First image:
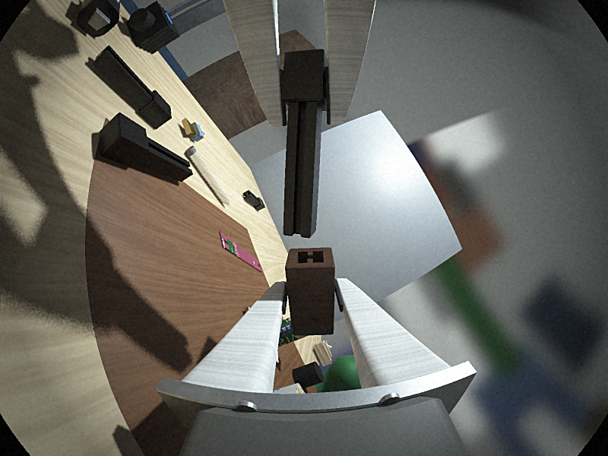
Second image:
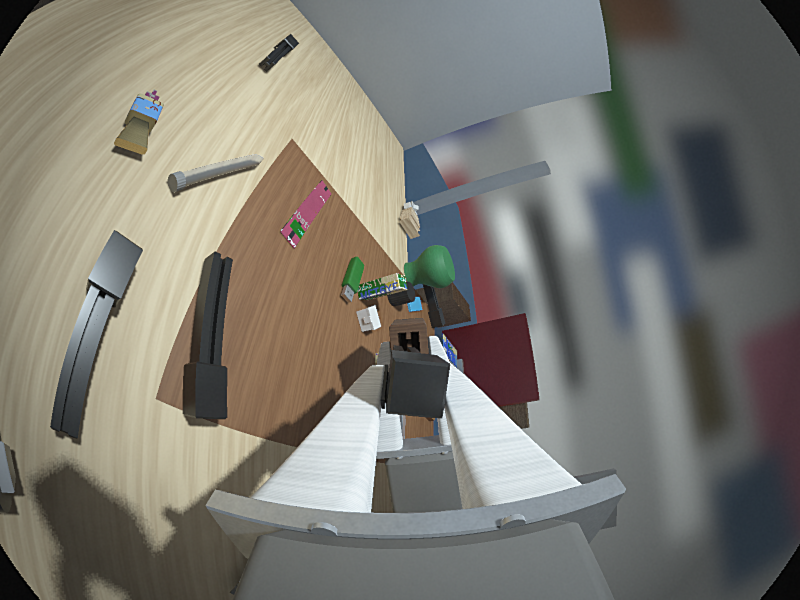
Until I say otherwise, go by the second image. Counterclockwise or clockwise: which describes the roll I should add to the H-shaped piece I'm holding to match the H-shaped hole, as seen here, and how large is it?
Counterclockwise, 11.7°.

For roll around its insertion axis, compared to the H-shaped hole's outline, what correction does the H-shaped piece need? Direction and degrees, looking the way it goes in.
Counterclockwise 11.7°

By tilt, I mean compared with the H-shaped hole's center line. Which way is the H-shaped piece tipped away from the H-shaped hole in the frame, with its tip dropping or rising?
dropping

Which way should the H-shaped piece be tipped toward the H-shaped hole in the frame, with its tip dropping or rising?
rising

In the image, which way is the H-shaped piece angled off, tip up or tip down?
Tip down

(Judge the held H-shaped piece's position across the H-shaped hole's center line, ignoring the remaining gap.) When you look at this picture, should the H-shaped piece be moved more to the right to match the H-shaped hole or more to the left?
right

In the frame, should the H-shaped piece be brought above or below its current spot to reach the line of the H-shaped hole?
Above

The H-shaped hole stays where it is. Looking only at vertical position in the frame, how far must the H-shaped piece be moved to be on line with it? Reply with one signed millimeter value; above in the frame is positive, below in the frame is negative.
+6.6 mm

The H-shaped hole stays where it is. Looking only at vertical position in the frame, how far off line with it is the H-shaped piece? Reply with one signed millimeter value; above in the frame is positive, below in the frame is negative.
-6.6 mm

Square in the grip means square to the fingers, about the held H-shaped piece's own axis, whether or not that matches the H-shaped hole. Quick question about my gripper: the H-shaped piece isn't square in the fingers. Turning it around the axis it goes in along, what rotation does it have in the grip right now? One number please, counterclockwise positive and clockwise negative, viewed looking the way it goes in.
-9.3°

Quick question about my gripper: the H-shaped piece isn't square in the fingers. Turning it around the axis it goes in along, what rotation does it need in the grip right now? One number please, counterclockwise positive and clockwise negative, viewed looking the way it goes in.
9.3°

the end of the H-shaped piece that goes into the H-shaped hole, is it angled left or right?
left
